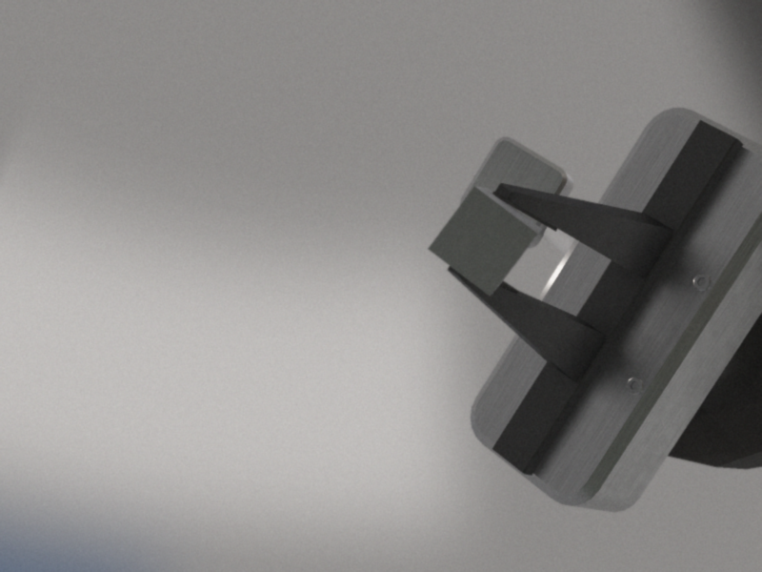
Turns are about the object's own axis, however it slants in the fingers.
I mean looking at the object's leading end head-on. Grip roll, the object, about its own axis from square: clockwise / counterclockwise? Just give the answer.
Clockwise
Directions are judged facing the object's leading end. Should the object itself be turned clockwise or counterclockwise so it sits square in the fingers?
Counterclockwise
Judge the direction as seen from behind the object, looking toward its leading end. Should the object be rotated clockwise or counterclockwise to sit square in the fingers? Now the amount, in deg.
Clockwise, 5 degrees
